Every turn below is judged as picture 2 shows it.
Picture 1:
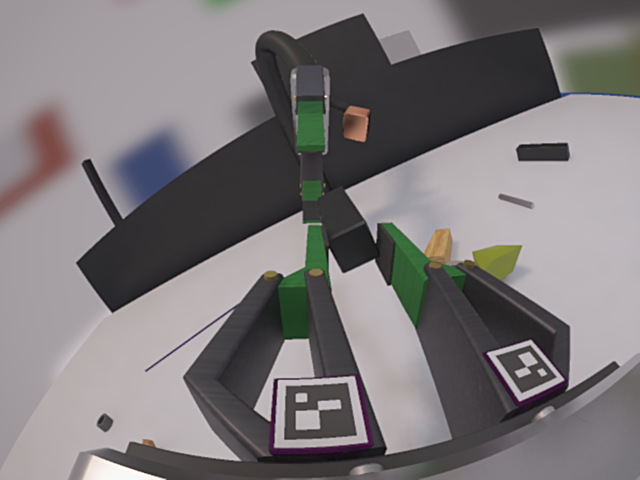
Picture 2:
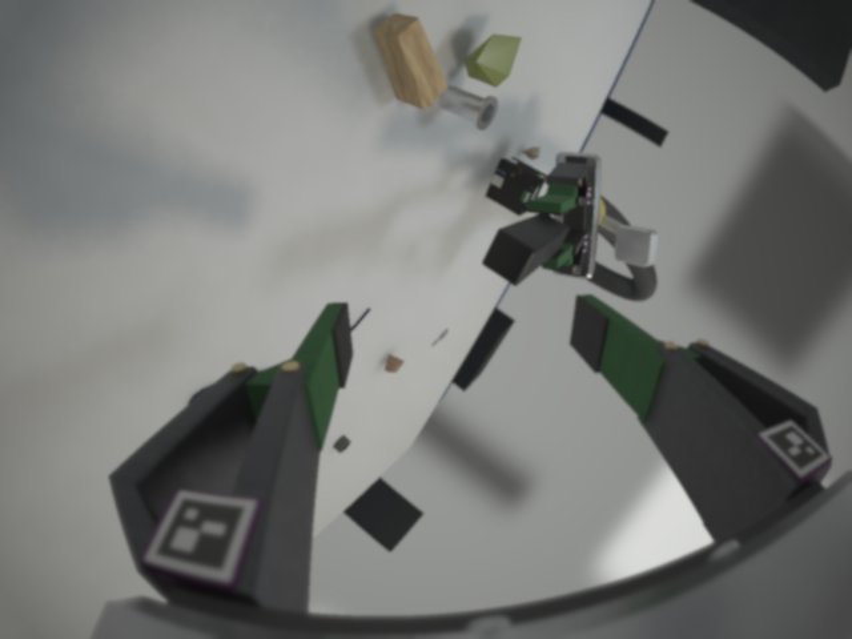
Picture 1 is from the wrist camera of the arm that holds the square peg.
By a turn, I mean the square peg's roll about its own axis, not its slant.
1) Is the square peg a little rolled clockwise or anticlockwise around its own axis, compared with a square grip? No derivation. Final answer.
Clockwise
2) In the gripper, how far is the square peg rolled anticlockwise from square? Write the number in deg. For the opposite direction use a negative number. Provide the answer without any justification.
-25
